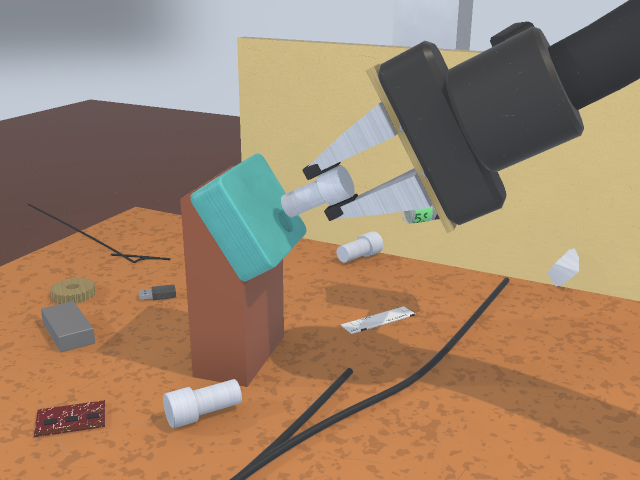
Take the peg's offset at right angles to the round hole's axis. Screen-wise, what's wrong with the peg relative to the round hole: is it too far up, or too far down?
It's too far up on the screen.
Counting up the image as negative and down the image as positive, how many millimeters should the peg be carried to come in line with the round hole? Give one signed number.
+10 mm
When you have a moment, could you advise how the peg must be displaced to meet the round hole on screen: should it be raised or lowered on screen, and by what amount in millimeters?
Lowered, 10 mm
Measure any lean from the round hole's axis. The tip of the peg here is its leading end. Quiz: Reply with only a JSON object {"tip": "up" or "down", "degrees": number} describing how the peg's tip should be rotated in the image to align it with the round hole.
{"tip": "down", "degrees": 4}
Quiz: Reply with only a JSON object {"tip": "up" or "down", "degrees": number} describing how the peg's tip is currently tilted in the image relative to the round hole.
{"tip": "up", "degrees": 4}
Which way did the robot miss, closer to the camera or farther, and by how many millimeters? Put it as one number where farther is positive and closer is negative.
-7 mm
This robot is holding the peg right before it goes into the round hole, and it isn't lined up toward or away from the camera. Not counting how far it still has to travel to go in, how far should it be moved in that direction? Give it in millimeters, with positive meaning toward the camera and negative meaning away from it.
-7 mm
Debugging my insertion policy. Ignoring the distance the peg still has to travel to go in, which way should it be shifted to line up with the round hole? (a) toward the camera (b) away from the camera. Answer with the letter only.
b
